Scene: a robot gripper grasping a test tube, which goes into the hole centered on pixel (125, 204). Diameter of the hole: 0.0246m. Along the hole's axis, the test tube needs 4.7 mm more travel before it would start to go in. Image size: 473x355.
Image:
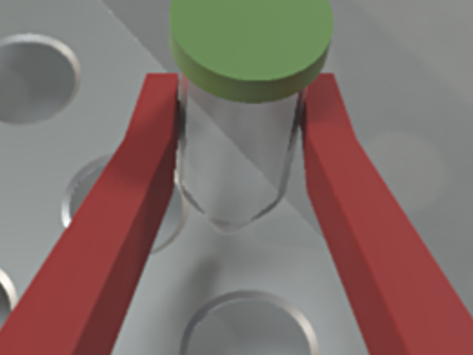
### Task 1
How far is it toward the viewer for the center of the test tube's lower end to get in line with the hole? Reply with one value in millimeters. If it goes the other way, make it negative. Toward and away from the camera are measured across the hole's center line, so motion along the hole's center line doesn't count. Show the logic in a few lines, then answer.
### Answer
Leading end at (226, 223), hole at (125, 204)
Gap along the axis ≈ 4.7 mm
Pushed straight in, it lands at (226, 234)
Its miss has a component of 35.4 px toward the viewer
Scale that way ≈ 4.08 px/mm
Offset = 35.4 / 4.08 = 8.7 mm
Answer: -8.7

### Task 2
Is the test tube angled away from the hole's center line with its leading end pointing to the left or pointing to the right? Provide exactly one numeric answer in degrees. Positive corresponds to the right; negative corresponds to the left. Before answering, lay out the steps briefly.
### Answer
Leading end at (226, 223)
50 mm back along its center line: (244, 76)
If it were straight, that would be at (232, 74)
The difference has a component of 11.9 px to the right
At about 5.88 px/mm, that's 11.9 / 5.88 = 2.0 mm
Its rear end leans asin(2.0 / 50) = 2° that way, so its leading end points to the left
Answer: -2

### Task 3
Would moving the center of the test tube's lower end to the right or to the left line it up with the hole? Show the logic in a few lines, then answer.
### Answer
Leading end at (226, 223), hole at (125, 204)
Gap along the axis ≈ 4.7 mm
Pushed straight in, it lands at (226, 234)
Its miss has a component of 99.2 px to the right
Scale that way ≈ 4.7 px/mm
Offset = 99.2 / 4.7 = 21.1 mm
Answer: Left

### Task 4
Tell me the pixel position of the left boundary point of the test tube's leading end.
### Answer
(213, 224)

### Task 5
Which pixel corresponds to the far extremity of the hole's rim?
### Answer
(125, 156)

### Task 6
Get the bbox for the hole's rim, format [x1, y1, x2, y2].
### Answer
[68, 156, 183, 255]

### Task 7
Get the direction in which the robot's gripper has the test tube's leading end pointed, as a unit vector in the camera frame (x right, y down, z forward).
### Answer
[-0.07, 0.60, 0.80]

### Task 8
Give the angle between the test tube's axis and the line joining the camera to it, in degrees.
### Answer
30°
